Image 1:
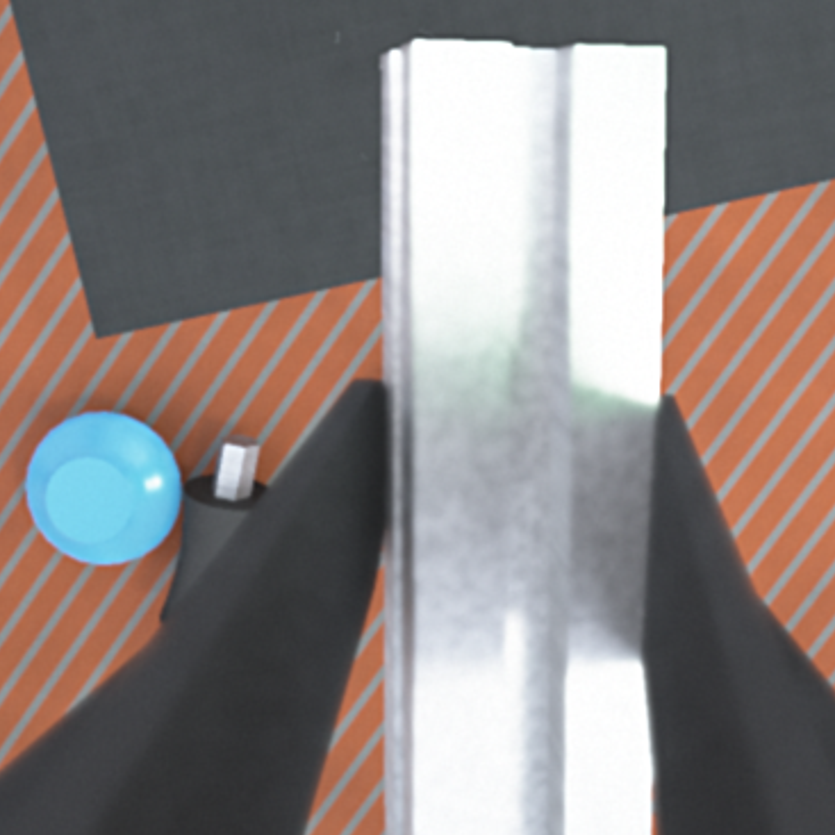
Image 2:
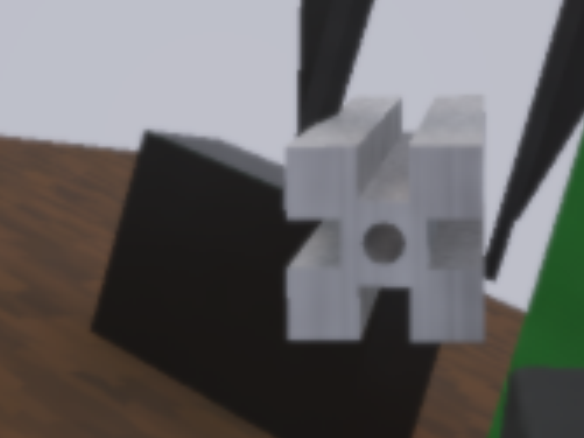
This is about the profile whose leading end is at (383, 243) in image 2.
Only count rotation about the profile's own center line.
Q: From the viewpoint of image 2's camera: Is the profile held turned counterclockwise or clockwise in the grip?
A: Counterclockwise
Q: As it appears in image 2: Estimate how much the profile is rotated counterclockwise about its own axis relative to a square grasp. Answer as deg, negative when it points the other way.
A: 17.0
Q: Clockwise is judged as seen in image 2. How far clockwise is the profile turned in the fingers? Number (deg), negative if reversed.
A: -17.0
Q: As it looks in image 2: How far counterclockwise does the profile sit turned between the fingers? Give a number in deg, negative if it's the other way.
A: 17.0
